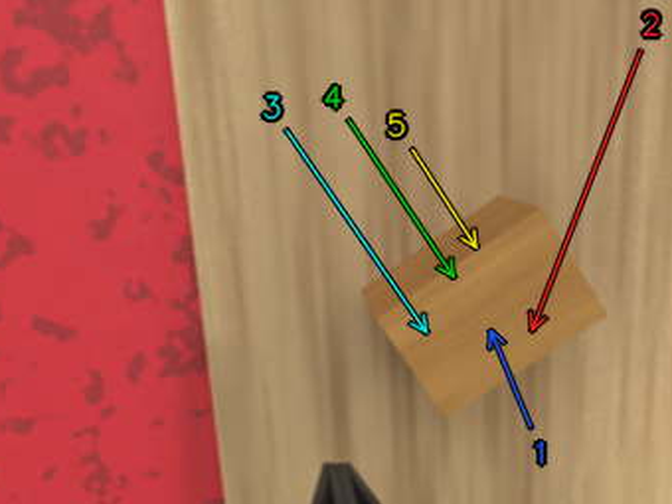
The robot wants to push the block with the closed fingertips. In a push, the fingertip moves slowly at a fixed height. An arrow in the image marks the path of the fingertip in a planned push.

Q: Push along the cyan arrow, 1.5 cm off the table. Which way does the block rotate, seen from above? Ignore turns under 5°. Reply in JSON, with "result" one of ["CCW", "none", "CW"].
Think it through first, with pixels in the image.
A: The push goes from (286, 130) to (426, 331).
In the image, it goes mostly down.
The center of mass is at (473, 301). Projected to the push's height, it's at (477, 304).
The push's line passes left of the center of mass.
Pushing down, left of the center of mass, turns it counterclockwise.
Answer: {"result": "CCW"}
